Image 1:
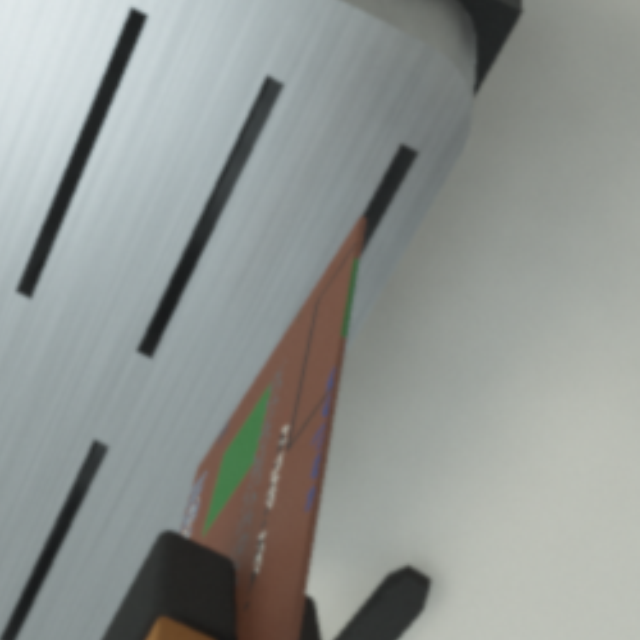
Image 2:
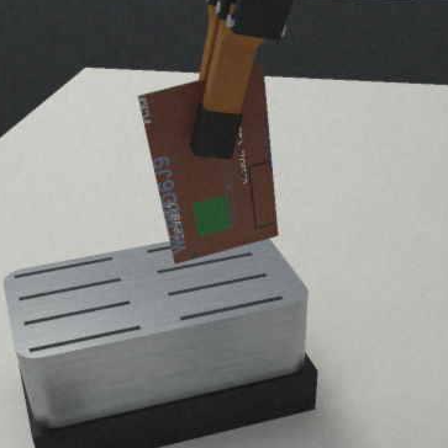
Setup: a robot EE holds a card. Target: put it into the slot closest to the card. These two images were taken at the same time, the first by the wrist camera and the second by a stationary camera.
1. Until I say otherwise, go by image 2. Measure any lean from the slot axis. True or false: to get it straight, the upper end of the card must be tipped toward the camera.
False

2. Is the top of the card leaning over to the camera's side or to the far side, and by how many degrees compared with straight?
To the camera's side, 6 degrees.

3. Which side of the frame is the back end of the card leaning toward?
Left

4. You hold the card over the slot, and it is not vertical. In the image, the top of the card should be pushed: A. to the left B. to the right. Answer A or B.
B

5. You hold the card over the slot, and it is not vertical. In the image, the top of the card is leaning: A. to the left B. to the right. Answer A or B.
A

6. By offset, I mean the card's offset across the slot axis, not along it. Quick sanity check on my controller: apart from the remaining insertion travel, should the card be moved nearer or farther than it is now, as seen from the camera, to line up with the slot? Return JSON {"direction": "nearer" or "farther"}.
{"direction": "nearer"}

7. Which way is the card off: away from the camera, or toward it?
away

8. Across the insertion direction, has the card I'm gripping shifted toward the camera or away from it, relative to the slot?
It has shifted away from the camera.

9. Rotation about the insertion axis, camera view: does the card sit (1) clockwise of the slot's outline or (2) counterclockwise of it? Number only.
1

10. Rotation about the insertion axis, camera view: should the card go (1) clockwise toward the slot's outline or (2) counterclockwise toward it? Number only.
2

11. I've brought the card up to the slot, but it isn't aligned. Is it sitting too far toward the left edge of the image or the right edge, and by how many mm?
The left edge, 2 mm

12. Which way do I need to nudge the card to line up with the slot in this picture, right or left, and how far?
Right, 2 mm

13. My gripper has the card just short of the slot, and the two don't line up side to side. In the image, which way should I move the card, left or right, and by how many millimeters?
Right, 2 mm
